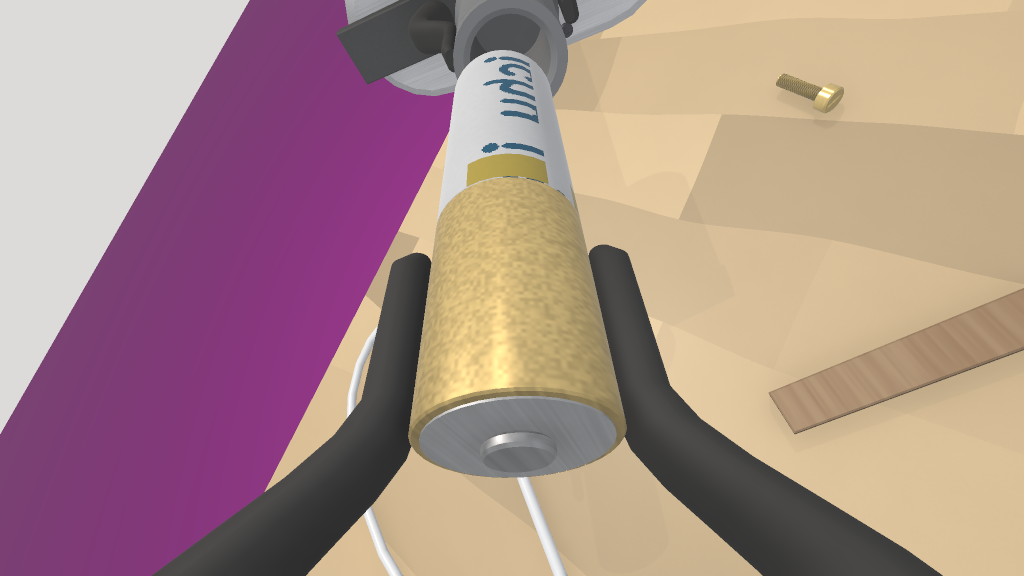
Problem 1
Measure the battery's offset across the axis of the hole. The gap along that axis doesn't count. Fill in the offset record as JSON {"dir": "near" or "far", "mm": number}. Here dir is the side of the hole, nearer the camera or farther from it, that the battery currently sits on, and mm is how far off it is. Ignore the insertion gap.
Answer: {"dir": "near", "mm": 3.5}
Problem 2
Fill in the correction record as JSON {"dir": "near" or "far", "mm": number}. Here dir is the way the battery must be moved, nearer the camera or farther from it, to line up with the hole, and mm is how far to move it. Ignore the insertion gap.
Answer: {"dir": "far", "mm": 3.5}
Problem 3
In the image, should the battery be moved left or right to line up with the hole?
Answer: Right
